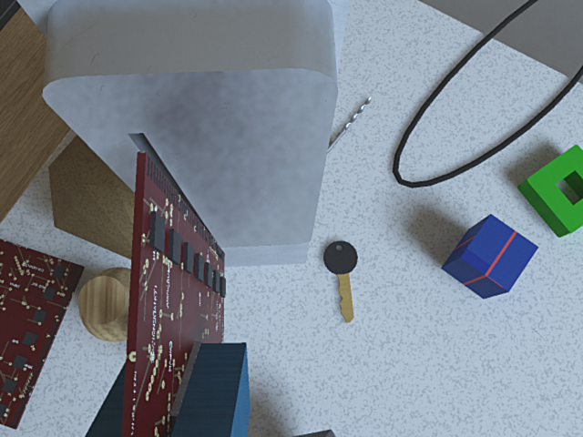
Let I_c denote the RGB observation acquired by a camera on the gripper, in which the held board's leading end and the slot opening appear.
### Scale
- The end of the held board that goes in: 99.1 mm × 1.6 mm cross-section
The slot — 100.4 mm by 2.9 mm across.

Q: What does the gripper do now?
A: Shift the held board 2.2 mm left. Then push it straight in.
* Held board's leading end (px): (195, 218)
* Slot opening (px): (187, 206)
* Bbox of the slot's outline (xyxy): [129, 136, 216, 242]
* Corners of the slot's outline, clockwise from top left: (129, 136), (145, 136), (216, 242), (208, 242)
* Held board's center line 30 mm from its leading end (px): (192, 332)
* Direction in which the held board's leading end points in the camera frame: [-0.02, -0.97, 0.25]
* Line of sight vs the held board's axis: 75.8°
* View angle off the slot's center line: 74.6°
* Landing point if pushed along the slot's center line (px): (195, 206)
